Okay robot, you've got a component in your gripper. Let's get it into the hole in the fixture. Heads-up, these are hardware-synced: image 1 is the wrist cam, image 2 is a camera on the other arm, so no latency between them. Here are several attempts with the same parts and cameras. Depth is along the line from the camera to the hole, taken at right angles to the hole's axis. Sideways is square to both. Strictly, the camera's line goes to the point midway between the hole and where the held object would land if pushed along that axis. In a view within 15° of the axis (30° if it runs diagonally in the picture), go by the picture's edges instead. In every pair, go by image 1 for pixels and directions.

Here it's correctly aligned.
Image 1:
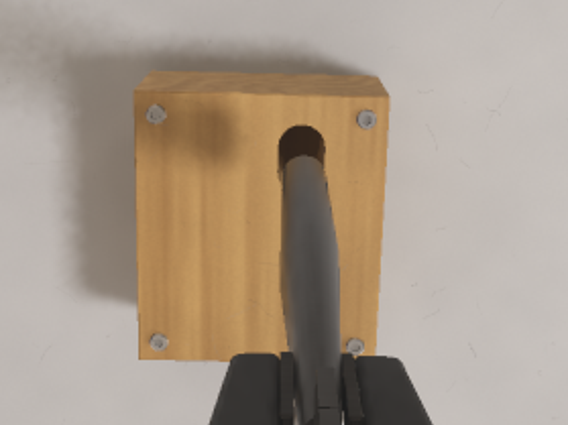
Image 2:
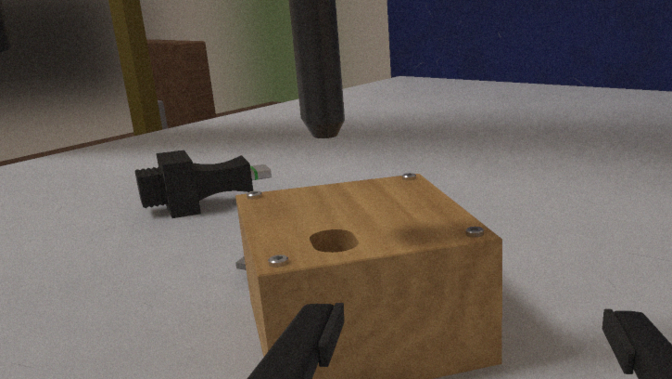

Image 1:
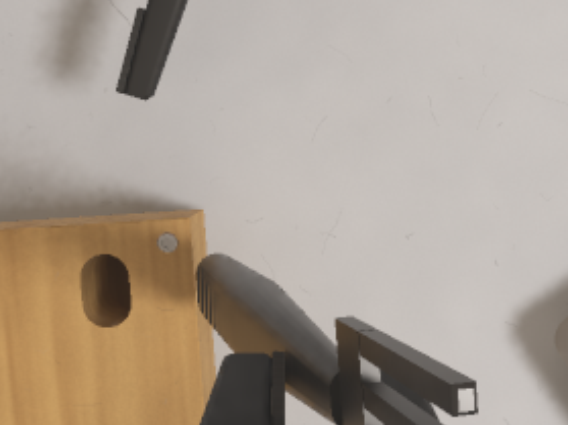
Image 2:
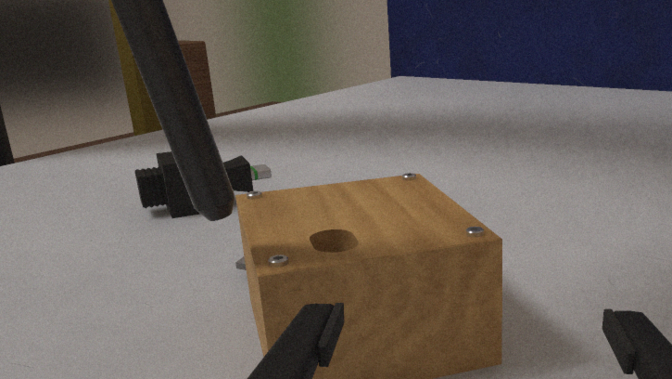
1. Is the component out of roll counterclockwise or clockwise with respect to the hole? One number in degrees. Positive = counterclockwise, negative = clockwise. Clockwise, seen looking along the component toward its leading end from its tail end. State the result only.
1
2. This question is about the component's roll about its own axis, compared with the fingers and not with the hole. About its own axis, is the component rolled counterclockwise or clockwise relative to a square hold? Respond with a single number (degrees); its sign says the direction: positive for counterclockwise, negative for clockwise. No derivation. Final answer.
6
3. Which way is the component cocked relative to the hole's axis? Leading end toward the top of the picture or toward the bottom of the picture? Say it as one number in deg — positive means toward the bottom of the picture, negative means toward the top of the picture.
1
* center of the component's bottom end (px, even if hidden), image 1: (216, 286)

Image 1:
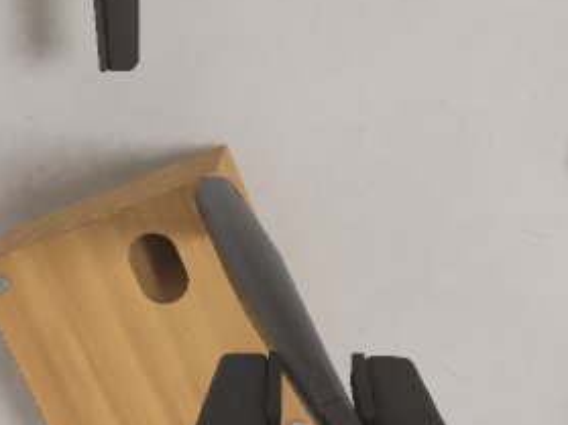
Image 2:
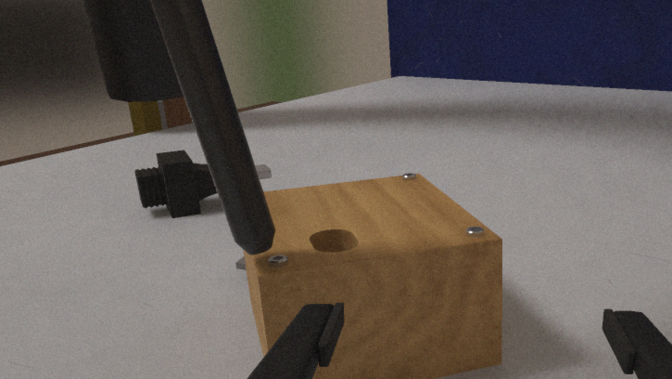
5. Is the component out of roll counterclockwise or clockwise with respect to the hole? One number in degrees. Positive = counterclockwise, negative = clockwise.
3
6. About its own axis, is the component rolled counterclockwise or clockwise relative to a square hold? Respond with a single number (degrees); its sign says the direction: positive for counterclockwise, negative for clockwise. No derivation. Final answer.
26
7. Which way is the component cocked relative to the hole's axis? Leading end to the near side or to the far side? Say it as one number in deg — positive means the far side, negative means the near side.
5
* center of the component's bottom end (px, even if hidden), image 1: (220, 206)
